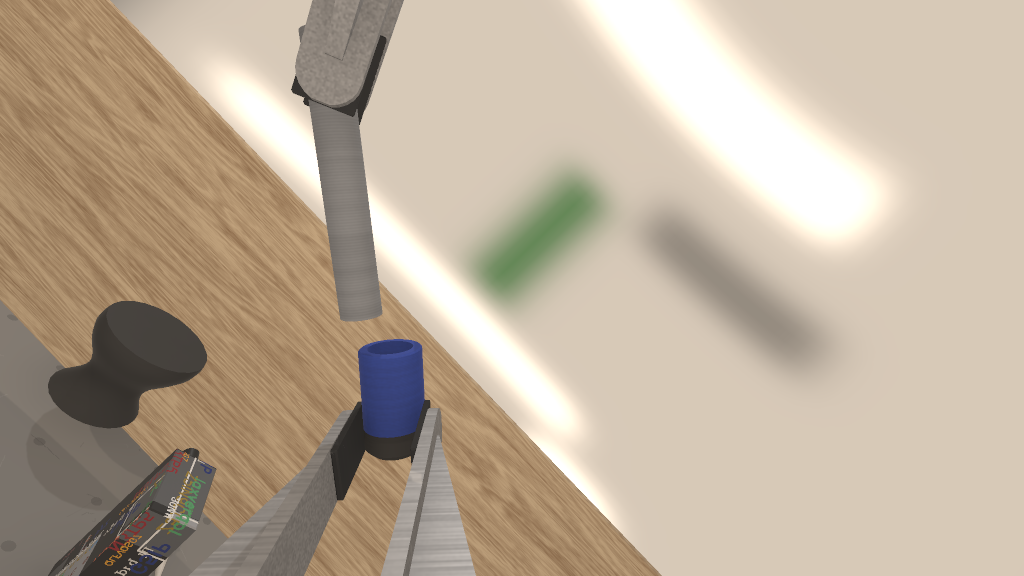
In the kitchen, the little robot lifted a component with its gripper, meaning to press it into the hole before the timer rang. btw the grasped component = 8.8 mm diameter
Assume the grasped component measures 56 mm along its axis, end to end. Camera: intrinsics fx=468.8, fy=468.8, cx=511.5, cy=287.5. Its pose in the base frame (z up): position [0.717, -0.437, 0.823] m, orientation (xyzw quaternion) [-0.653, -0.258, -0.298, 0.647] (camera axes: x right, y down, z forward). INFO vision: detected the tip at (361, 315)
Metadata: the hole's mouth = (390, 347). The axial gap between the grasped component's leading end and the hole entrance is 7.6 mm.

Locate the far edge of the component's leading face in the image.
(361, 311)

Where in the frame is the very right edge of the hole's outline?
(413, 345)

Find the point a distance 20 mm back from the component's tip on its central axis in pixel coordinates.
(349, 222)

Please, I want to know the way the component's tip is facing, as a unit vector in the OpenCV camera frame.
[0.06, 0.98, 0.21]

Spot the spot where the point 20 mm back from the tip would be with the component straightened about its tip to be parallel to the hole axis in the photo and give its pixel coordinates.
(355, 221)

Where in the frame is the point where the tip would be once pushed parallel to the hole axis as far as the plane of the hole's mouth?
(364, 349)

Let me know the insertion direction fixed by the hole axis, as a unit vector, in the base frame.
[0.73, 0.14, -0.67]

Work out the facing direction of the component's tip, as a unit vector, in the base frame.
[0.76, 0.18, -0.63]

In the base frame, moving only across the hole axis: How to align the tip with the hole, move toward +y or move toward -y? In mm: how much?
1.1 mm +y

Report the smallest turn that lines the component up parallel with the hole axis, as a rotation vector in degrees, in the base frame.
[-2, 3, -1]

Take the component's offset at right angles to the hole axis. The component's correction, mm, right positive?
5.5 mm

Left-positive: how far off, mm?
5.5 mm
